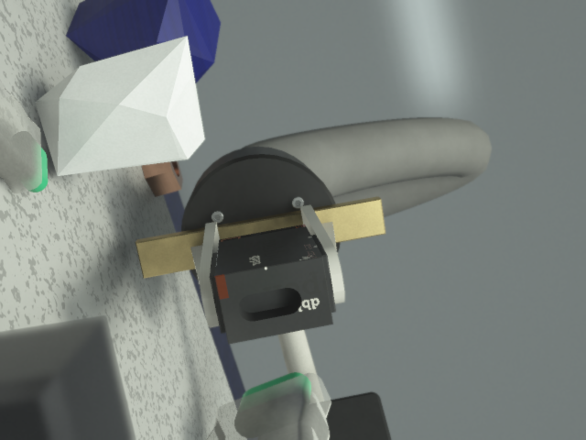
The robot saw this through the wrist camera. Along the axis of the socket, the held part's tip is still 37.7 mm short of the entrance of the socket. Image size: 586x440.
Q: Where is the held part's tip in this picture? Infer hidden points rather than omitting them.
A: (276, 392)

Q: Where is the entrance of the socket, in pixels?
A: (270, 304)

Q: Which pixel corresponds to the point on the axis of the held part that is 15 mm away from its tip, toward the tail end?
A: (268, 429)

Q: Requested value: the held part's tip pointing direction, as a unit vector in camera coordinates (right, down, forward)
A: [0.08, -0.21, 0.98]

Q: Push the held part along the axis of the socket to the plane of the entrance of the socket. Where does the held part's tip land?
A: (267, 328)

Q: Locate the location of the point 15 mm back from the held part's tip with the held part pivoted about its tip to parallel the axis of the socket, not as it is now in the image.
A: (281, 428)

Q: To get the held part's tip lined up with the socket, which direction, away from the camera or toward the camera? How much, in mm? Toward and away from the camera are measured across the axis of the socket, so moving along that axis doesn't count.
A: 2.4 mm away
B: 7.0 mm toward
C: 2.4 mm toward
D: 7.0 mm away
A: B

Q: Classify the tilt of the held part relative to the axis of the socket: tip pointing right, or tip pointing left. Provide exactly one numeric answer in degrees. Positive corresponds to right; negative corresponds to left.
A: 10

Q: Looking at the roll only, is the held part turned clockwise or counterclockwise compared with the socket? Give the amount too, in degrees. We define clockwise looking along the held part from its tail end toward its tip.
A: Counterclockwise, 15°

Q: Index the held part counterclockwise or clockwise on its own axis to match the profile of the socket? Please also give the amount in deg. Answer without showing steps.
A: Clockwise, 15°

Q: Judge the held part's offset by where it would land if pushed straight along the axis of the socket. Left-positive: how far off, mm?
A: 1.7 mm

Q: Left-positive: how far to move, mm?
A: -1.7 mm
